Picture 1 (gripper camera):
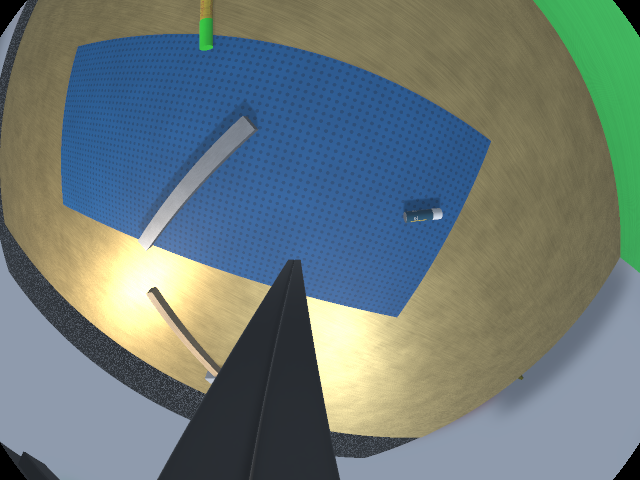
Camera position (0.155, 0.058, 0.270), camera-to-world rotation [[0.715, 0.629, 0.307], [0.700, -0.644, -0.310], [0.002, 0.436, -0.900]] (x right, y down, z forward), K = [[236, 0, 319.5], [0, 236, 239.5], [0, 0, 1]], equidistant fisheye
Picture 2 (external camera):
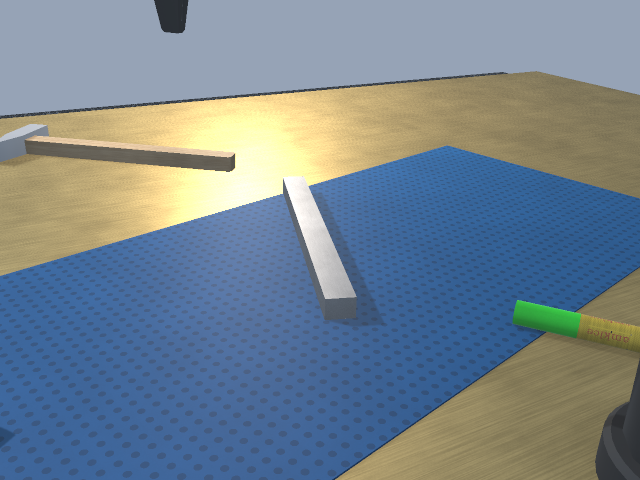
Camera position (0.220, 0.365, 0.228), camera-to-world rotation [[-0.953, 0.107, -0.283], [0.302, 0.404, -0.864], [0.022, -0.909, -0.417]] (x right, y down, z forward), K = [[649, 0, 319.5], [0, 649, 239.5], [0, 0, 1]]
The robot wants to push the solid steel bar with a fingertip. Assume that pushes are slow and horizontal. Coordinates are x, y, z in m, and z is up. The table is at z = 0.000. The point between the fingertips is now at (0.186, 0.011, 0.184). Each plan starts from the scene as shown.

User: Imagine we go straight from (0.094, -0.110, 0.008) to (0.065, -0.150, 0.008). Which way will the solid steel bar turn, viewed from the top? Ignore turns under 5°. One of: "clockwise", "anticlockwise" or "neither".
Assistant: clockwise

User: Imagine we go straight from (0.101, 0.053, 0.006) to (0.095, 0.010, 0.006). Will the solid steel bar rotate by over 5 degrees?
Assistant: No

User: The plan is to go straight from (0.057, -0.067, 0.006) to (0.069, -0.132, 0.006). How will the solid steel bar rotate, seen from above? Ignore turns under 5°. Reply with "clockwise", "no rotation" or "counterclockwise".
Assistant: no rotation

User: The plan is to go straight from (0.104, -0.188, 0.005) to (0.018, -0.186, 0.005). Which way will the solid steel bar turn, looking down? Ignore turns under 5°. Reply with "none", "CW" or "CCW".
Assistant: CW

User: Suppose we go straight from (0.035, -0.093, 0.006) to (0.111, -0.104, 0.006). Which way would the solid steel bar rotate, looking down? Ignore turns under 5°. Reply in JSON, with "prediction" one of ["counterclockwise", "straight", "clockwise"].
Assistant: {"prediction": "clockwise"}

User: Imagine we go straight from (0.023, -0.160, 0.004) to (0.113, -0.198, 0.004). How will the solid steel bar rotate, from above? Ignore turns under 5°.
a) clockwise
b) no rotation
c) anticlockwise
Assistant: c

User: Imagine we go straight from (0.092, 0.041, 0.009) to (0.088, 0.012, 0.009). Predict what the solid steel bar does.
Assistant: It slides along with almost no turn.
